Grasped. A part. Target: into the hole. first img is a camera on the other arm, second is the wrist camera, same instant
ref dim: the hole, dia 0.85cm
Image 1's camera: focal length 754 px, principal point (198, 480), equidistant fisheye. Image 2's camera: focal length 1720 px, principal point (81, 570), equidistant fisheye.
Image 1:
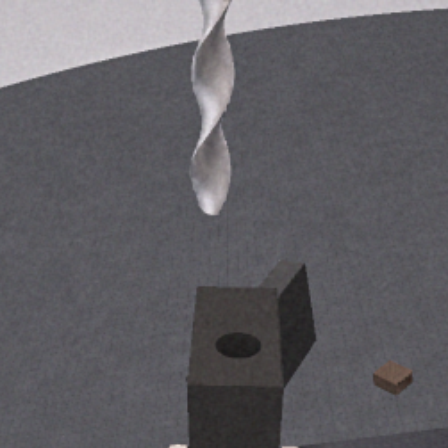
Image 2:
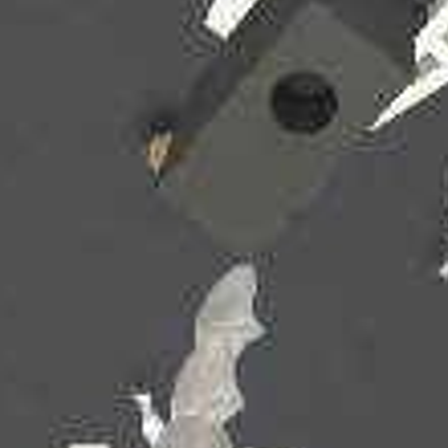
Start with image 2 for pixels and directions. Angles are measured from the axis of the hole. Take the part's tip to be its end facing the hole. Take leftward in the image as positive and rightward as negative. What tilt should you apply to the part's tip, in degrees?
2°
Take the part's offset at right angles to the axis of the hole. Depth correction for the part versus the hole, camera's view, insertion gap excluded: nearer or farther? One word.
nearer
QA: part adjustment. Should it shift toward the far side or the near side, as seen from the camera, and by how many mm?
Near side, 18.6 mm
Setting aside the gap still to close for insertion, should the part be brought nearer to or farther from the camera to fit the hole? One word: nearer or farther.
nearer
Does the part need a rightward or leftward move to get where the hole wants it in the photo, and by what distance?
Rightward, 3.3 mm
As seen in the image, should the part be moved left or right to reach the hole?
Right
